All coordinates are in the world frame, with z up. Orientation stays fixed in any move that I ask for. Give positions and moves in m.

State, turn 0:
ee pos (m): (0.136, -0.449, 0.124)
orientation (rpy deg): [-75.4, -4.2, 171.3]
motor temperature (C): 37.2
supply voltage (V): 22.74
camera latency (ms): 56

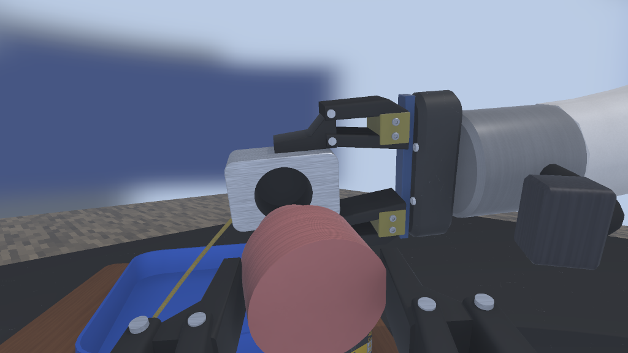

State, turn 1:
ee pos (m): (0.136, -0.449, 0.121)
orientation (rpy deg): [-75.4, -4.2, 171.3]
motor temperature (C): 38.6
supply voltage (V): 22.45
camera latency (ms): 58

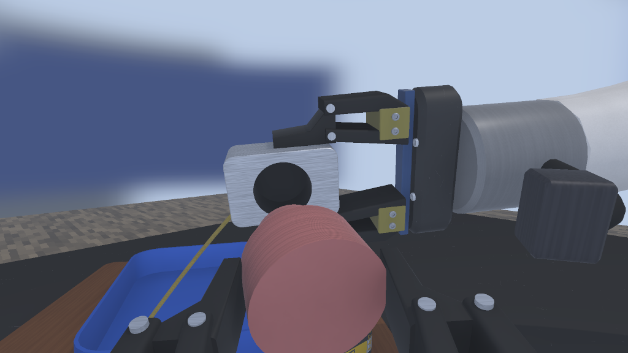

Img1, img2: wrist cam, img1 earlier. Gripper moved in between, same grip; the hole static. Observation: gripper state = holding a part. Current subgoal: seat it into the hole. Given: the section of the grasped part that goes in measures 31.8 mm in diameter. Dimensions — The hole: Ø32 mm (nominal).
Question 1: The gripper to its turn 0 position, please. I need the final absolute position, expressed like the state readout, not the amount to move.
(0.136, -0.449, 0.124)

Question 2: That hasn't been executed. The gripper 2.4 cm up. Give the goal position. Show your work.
Now at (0.136, -0.449, 0.121)
Move by (0.000, 0.000, 0.024)
x: 0.136 + 0.000 = 0.136
y: -0.449 + 0.000 = -0.449
z: 0.121 + 0.024 = 0.145
=> (0.136, -0.449, 0.145)
